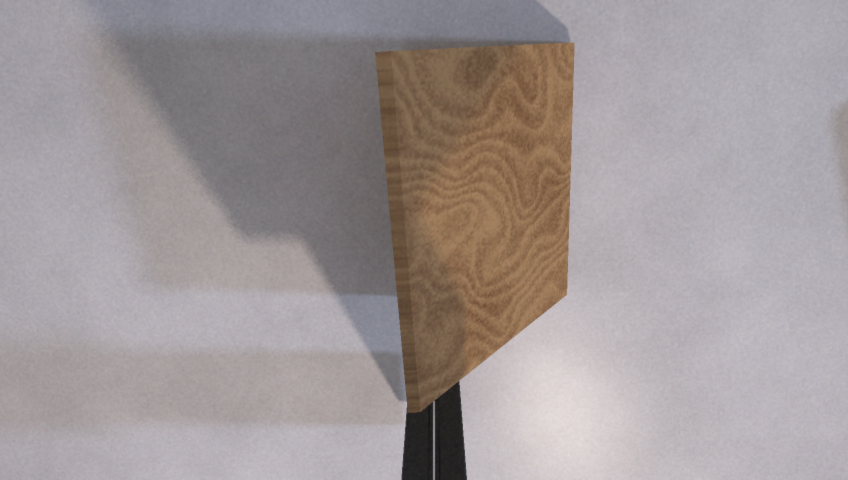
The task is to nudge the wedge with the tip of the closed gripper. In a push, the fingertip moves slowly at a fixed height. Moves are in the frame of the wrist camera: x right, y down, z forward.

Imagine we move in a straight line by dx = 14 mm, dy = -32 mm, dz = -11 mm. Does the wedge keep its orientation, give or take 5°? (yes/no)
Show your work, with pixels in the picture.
The push goes from (434, 412) to (497, 283).
In the picture, it goes mostly up.
The center of mass is at (468, 199). Projected to the push's height, it's at (466, 191).
The push's line passes right of the center of mass.
Pushing up, right of the center of mass, turns it counterclockwise.
Answer: no
